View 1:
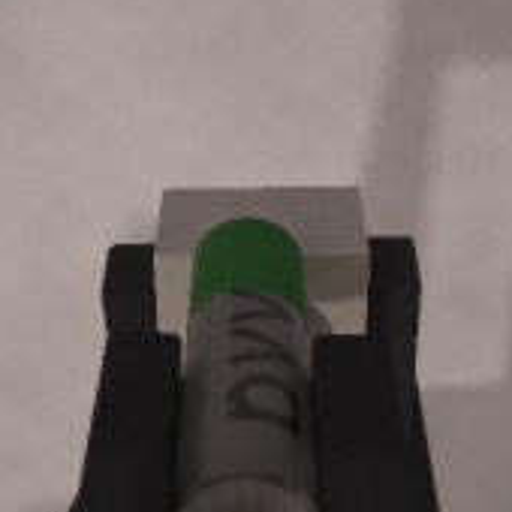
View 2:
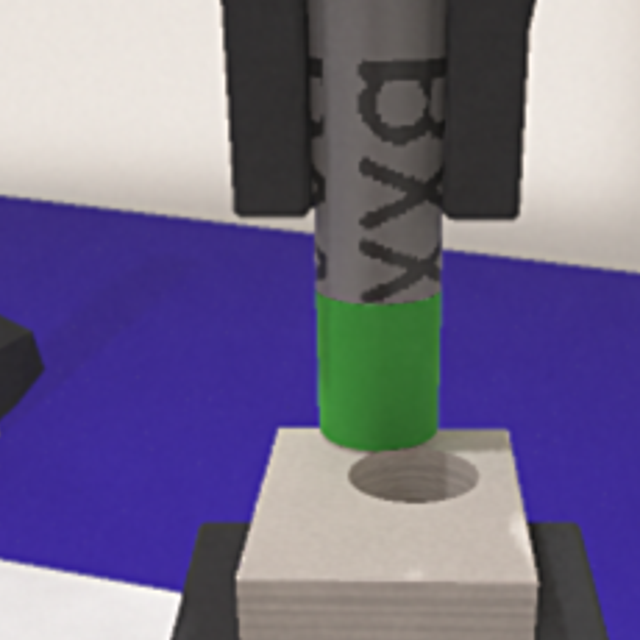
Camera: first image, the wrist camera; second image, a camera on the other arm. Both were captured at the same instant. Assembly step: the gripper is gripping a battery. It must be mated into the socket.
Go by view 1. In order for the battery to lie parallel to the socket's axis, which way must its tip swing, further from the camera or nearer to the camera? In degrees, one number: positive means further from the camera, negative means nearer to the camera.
0
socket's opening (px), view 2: [413, 474]
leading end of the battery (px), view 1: [247, 264]

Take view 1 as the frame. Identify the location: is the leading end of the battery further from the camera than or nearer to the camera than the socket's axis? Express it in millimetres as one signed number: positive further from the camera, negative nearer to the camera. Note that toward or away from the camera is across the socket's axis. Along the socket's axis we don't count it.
-12.5

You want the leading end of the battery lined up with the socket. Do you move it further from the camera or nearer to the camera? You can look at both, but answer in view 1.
further
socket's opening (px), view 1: [280, 343]
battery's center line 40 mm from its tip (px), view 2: [378, 75]
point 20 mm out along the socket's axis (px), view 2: [416, 297]
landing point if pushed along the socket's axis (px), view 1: [247, 264]
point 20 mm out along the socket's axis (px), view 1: [283, 435]

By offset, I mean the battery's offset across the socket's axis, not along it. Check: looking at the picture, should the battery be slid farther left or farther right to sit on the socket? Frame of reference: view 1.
Farther right
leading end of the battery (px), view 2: [378, 430]
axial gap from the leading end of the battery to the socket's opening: 0.1 mm
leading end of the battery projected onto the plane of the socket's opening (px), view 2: [378, 431]
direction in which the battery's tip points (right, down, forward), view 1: [0.03, -0.55, 0.83]
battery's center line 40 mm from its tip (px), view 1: [245, 463]
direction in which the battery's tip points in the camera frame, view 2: [0.00, 0.89, 0.46]
